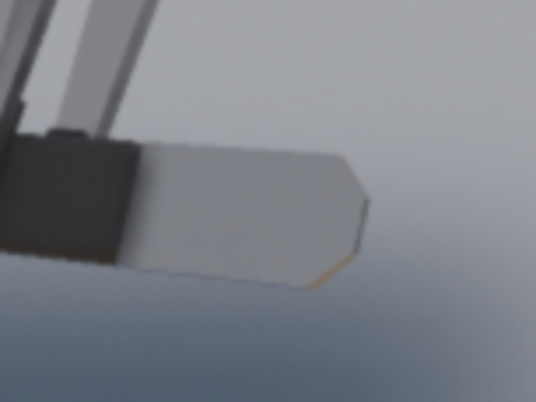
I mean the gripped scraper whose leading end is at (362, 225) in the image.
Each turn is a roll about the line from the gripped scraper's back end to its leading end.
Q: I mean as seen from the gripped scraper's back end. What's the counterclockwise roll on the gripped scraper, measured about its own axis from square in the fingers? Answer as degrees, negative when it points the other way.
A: -6.6
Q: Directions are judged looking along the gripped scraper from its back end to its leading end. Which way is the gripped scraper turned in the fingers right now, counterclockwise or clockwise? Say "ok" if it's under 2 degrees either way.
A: Clockwise
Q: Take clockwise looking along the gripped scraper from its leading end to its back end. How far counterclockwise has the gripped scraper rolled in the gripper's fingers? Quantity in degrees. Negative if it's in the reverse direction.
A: +6.6
